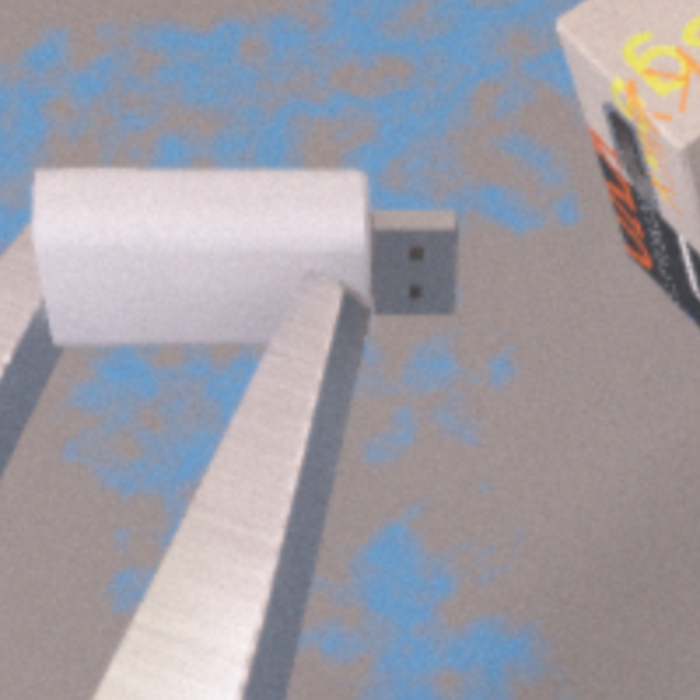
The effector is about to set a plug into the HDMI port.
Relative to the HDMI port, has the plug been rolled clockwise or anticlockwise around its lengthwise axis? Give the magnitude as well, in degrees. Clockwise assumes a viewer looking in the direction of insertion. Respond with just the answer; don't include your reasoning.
Anticlockwise, 4°

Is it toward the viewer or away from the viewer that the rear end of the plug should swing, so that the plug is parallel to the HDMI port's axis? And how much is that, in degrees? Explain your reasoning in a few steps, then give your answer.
If it were straight, the plug would be seen about 81° from end-on
It's seen about 87° from end-on
Its rear end leans 87 - 81 = 6° away from the viewer, so its leading end points toward the viewer
=> Toward, 6°
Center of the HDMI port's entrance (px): [629, 153]
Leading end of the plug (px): [455, 257]
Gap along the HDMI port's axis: 22.7 mm
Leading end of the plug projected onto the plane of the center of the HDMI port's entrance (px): [621, 144]
